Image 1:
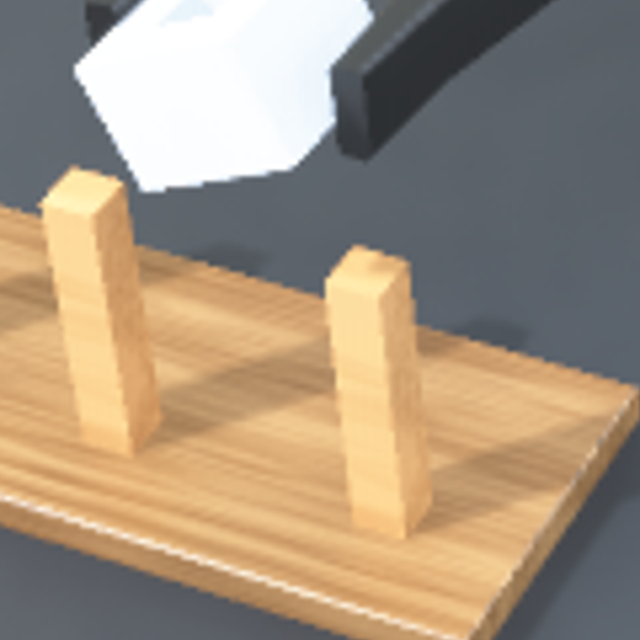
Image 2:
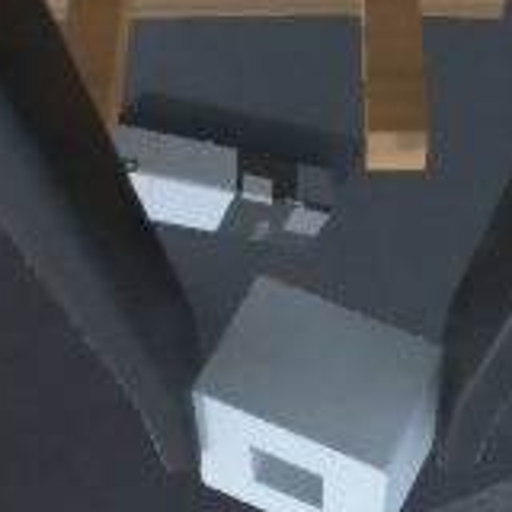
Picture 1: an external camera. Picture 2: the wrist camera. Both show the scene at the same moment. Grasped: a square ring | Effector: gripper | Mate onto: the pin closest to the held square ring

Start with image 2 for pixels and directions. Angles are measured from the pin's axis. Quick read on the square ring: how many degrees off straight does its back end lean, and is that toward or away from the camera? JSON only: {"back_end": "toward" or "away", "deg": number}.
{"back_end": "toward", "deg": 3}

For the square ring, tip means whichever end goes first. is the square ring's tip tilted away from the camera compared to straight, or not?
yes

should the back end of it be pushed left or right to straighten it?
right

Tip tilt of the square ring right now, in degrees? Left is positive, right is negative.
-25°

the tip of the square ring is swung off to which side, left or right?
right

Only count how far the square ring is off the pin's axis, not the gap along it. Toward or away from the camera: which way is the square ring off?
Away from the camera

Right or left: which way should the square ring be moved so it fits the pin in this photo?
right
